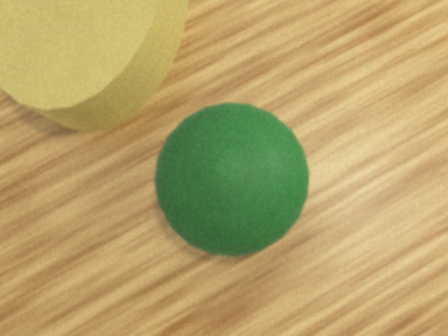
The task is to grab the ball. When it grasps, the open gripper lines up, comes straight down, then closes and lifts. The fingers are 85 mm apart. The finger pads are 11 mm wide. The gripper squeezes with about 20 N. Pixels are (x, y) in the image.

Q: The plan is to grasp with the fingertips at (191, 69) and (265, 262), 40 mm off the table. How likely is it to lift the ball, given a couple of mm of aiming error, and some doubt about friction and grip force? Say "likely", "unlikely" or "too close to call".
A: likely
